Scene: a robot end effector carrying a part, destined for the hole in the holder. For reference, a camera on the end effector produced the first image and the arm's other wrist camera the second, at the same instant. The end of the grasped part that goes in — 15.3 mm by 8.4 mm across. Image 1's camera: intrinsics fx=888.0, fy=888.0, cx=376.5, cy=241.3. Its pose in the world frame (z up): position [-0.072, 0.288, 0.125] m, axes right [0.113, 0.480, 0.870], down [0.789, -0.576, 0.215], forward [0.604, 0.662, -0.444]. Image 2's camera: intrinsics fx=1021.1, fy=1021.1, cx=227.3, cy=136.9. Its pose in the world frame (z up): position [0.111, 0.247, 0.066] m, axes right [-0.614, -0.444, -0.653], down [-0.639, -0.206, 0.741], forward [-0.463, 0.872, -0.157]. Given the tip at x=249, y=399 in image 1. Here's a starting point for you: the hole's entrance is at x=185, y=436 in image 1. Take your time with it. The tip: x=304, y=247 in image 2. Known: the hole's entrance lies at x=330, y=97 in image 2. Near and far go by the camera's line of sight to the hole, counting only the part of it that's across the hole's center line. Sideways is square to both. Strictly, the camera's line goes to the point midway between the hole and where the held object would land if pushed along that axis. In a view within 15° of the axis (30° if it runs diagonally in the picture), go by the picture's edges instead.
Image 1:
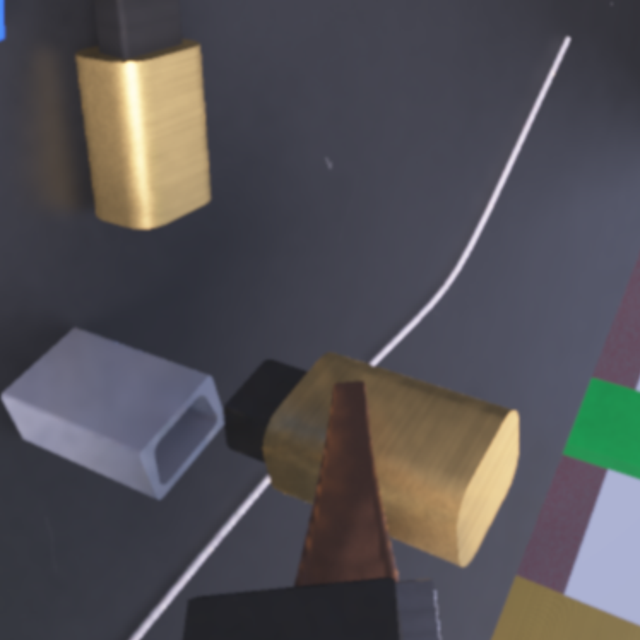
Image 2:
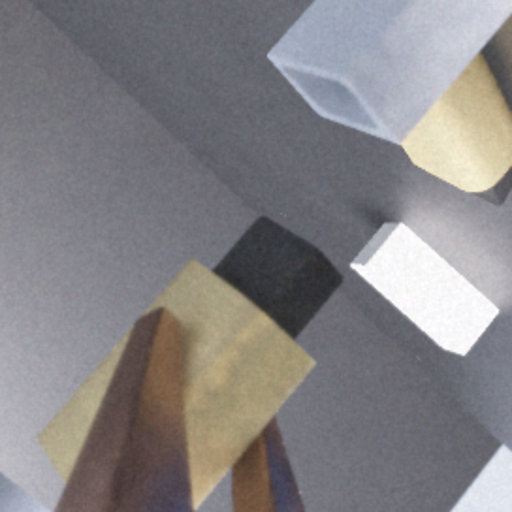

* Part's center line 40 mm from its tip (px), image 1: x=478, y=482
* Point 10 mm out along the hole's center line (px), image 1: x=230, y=455
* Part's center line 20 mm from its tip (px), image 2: x=206, y=362
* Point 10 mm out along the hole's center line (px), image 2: x=280, y=155
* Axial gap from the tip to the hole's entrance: 15.6 mm
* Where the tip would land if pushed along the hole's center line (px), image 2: x=377, y=160
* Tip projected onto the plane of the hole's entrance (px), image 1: x=175, y=372
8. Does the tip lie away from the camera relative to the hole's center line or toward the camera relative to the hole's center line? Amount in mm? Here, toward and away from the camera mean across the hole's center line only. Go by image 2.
Away, 9.7 mm
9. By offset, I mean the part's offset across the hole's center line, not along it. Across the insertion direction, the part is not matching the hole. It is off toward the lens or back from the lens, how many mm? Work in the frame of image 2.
Back from the lens, 9.7 mm.
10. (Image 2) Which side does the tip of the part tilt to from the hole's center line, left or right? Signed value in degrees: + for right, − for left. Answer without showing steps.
0
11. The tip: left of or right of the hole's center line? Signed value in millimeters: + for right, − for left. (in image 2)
10.1
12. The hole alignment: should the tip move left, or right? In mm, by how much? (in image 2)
Left, 10.1 mm
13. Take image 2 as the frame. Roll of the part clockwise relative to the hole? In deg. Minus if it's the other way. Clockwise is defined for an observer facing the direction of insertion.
2
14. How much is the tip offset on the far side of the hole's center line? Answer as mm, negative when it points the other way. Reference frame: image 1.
-10.3
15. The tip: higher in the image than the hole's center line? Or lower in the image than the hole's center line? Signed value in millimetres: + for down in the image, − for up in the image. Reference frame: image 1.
-9.5
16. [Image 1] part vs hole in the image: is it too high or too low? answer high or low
high
